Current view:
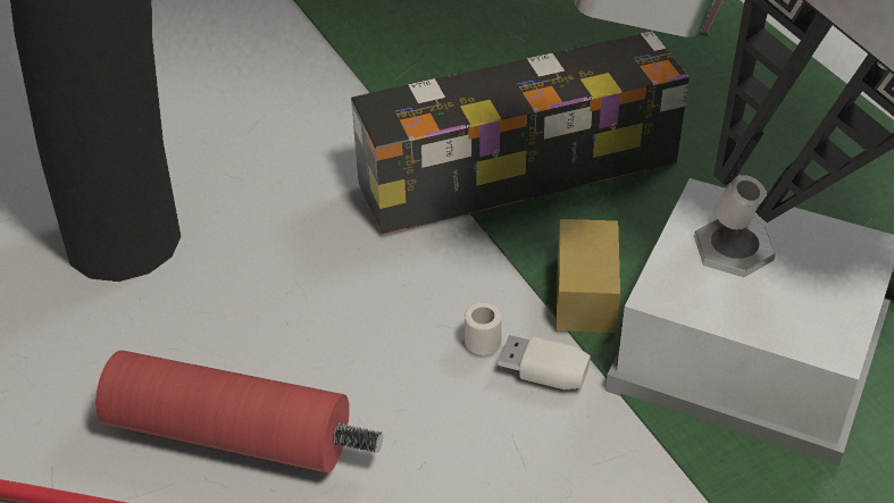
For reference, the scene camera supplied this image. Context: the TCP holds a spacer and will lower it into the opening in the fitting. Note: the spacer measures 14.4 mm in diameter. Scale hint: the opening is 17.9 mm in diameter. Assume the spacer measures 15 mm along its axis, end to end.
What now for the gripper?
Tilt the spacer's upper end 15 degrees to the left and 8 degrees away from the viewer, pivoting on its leading end. Shift the spacer 2.8 mm to the right and 10.6 mm toward the viewer. Then push it straight in.
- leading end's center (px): x=732, y=213
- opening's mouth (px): x=735, y=241
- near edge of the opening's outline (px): x=732, y=257
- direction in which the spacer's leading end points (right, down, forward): [-0.21, 0.54, 0.82]
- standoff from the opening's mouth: 4.1 mm
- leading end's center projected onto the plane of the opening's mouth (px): x=731, y=221
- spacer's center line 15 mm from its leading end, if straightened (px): x=738, y=183
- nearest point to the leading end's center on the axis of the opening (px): x=736, y=233
